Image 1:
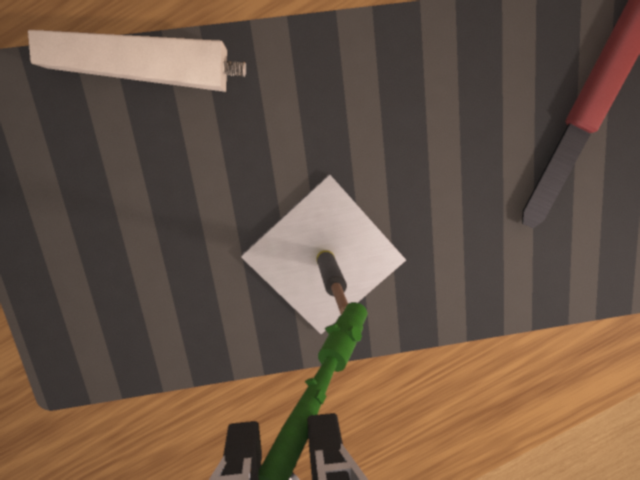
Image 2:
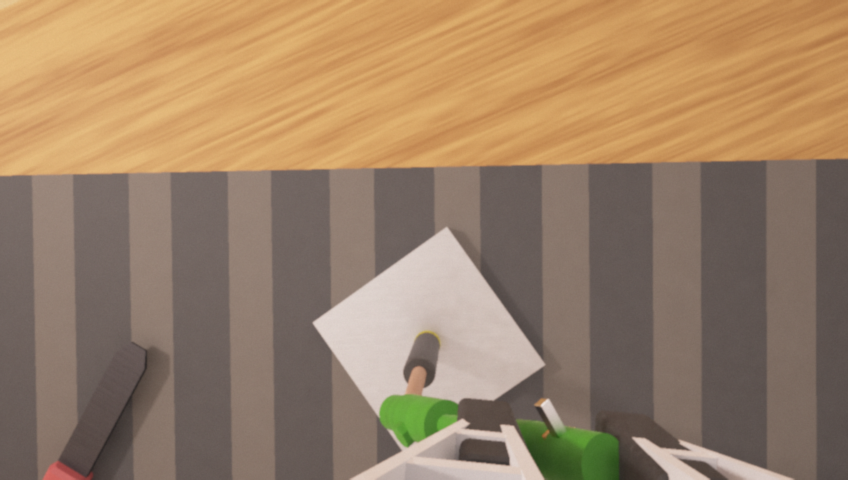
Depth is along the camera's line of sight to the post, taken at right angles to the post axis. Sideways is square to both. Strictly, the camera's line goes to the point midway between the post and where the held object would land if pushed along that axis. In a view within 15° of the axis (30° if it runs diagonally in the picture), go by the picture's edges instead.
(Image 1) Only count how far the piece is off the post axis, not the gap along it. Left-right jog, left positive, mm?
5 mm
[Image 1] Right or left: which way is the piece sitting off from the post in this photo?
right
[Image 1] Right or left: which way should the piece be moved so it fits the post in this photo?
left
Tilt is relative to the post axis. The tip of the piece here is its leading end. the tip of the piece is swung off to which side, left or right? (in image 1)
right
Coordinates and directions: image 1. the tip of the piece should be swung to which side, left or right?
left
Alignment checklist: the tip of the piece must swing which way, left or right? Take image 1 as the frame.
left
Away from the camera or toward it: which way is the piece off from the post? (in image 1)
toward
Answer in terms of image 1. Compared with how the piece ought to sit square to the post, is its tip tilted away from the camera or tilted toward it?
Toward it
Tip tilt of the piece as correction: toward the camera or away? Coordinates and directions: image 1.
As correction, the tip should be tilted 5° away from the camera.
